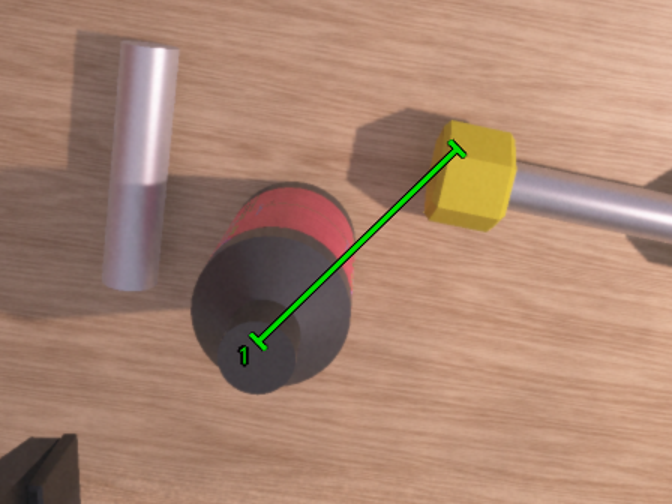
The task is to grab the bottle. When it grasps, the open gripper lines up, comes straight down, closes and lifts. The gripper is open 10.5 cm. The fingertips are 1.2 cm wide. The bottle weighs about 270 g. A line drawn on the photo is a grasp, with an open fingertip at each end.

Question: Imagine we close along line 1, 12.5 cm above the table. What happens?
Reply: A finger hits the bottle on the way in.
